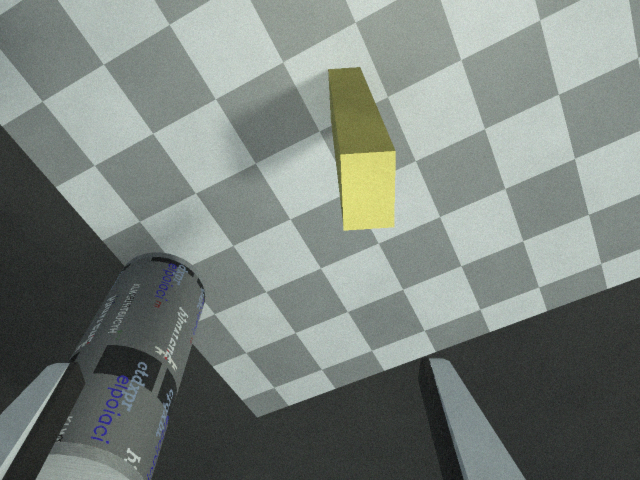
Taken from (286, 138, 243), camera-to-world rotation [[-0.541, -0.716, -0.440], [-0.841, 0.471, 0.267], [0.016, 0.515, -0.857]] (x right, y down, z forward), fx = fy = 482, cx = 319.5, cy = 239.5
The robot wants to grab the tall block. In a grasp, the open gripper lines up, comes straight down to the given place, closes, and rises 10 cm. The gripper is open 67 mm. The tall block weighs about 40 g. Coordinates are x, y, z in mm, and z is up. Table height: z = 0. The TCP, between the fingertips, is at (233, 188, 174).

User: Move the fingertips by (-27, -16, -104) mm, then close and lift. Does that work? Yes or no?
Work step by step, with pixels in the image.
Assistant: Open fingertips: (266, 201) and (434, 200)
Their height above the table: 70 mm
Way in: clear.
Between the pads: nothing. They close 8 mm to the side of it.
Answer: No

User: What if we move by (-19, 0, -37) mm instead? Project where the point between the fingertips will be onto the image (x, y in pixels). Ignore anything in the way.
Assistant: (305, 310)

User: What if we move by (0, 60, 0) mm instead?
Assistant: (45, 472)

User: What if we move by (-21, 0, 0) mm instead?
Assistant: (308, 425)

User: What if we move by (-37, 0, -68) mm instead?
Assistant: (335, 289)

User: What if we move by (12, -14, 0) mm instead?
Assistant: (271, 298)

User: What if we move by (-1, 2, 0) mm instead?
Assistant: (245, 376)

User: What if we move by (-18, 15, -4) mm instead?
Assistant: (247, 428)

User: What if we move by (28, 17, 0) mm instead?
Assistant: (83, 313)
